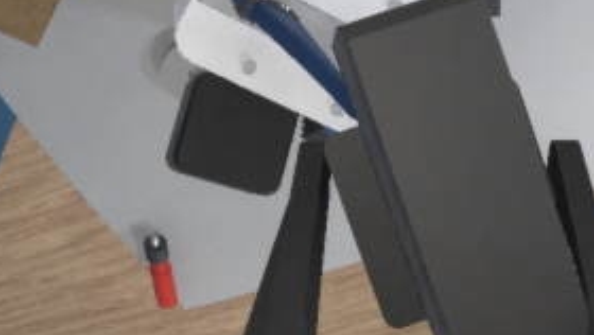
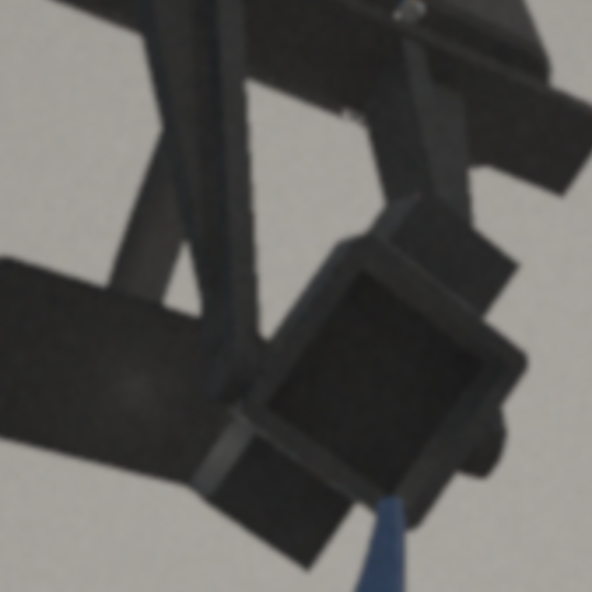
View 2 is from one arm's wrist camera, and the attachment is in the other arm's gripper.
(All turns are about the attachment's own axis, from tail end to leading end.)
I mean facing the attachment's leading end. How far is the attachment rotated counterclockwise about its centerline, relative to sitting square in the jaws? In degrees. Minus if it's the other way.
-18.9
